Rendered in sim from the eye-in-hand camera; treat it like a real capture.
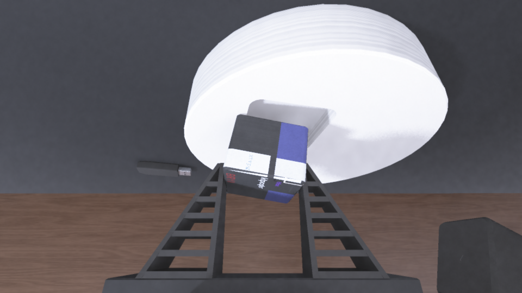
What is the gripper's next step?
Swing the held workpiece's rear end 9 degrees right and 3 degrees away from the camera, pivoting on its leading end. Twist it 6 degrees clockwise, as seen from its rear end. Shift the held workpiece 0.0081 m right and 0.0033 m towards the camera. Then push it straight in.

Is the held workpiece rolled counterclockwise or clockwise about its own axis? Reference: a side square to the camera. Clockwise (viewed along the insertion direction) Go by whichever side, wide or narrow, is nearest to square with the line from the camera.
clockwise

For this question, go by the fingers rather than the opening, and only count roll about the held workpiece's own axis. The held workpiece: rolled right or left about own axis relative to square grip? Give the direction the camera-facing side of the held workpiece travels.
right

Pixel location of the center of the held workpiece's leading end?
[268, 138]

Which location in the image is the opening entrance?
[283, 129]

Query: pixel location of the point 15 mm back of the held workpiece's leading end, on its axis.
[264, 163]

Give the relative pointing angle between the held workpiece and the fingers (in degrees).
9

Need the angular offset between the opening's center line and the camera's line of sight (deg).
57

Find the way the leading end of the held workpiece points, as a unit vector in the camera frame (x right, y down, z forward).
[0.15, -0.86, 0.48]

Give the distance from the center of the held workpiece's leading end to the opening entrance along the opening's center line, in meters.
0.0030

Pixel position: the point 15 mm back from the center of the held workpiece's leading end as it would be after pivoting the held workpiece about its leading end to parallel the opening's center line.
[269, 164]
